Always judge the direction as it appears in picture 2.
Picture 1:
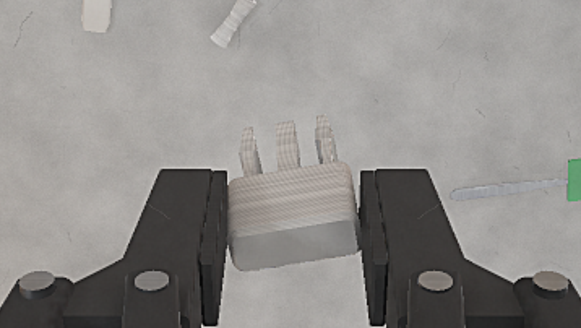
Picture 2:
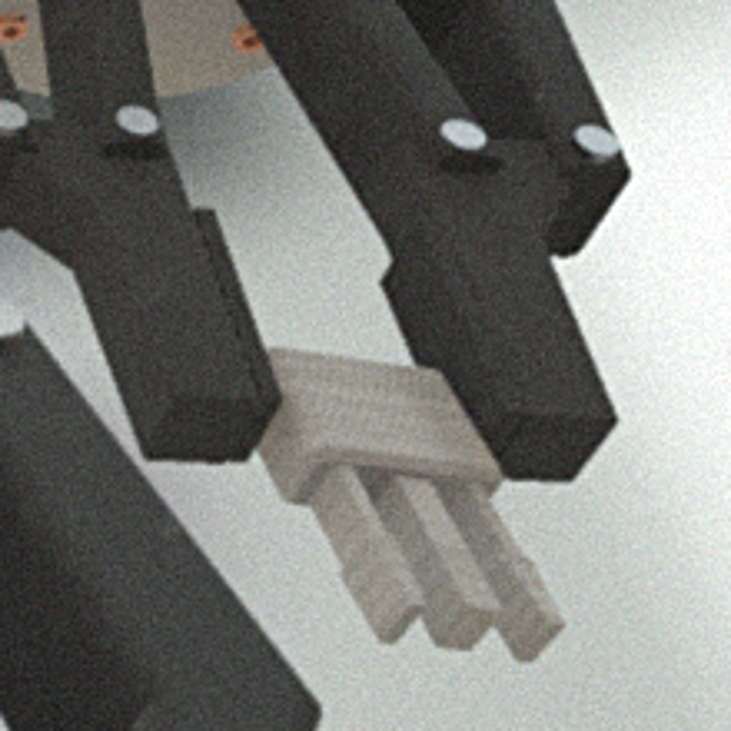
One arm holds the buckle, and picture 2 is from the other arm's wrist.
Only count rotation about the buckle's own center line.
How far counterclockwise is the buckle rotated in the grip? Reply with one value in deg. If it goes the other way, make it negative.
-10
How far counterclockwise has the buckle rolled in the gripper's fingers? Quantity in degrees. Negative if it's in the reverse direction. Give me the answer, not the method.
-10
